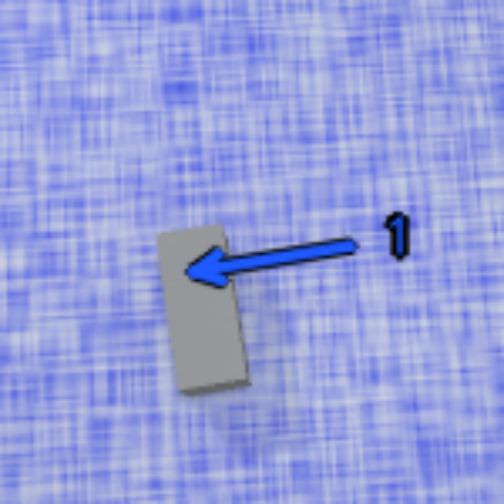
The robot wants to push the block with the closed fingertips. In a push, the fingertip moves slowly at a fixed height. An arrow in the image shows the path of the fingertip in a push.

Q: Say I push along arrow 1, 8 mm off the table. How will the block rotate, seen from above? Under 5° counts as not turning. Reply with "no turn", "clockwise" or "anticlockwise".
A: anticlockwise
